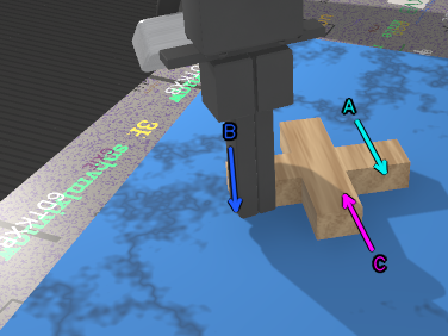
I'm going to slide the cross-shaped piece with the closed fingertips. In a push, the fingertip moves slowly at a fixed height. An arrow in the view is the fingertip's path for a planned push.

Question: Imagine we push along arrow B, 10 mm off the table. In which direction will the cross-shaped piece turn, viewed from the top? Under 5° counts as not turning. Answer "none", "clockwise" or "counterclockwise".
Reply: counterclockwise
